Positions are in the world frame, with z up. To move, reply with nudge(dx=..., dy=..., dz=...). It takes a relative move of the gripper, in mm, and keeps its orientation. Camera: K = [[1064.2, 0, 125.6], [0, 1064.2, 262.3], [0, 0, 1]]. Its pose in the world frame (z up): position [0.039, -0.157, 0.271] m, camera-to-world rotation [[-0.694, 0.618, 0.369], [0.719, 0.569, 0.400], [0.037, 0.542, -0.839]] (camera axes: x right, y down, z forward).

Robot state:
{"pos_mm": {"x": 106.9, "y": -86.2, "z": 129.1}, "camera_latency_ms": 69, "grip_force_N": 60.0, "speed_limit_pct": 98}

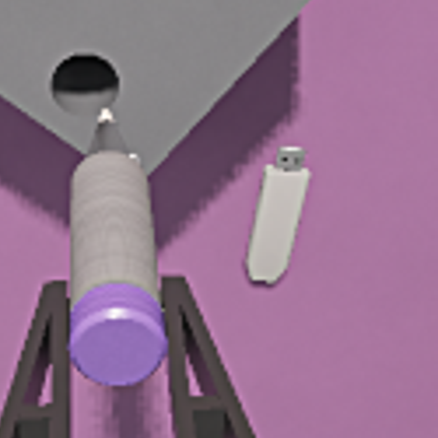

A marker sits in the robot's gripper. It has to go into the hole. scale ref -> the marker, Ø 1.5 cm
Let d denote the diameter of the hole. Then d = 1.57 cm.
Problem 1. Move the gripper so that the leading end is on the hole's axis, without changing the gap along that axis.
nudge(dx=1.7, dy=-4.6, dz=0.0)
